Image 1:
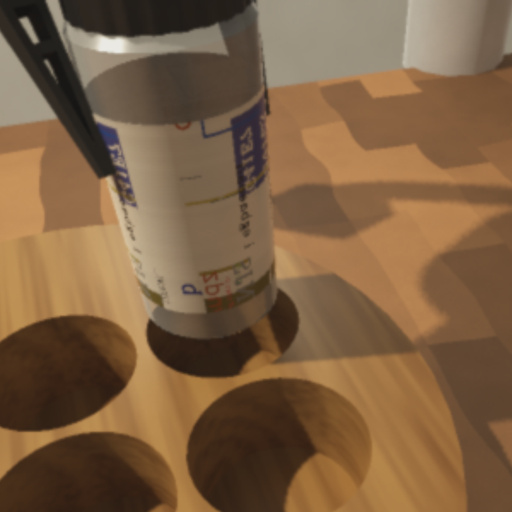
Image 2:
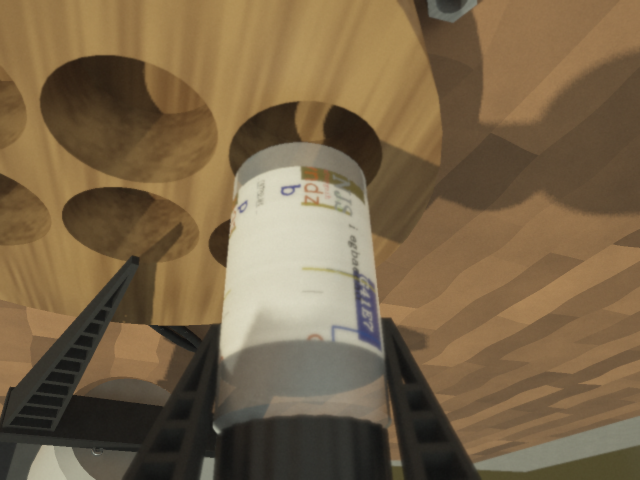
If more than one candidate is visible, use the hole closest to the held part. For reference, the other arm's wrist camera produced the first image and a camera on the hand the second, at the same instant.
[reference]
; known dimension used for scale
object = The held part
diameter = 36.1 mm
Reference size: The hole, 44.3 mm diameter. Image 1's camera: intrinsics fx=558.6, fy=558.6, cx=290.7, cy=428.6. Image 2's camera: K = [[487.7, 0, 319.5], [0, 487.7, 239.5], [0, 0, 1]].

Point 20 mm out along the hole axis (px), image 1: (212, 263)
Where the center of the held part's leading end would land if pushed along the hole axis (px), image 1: (216, 324)
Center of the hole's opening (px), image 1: (222, 322)
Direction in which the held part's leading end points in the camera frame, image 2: [-0.03, -0.83, 0.56]
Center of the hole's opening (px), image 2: (306, 161)
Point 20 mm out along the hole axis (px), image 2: (307, 216)
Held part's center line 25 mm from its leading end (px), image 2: (301, 260)
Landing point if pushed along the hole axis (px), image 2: (300, 160)
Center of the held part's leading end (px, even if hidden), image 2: (300, 184)
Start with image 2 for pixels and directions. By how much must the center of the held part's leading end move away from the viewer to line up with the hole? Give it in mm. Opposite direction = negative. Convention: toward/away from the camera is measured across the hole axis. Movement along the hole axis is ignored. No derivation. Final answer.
+0.6
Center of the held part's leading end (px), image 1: (212, 298)
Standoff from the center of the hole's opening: 9.1 mm
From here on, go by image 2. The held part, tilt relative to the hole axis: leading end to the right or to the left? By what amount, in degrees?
0°
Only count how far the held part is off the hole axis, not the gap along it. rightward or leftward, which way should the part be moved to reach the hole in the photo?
rightward
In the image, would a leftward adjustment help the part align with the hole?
No
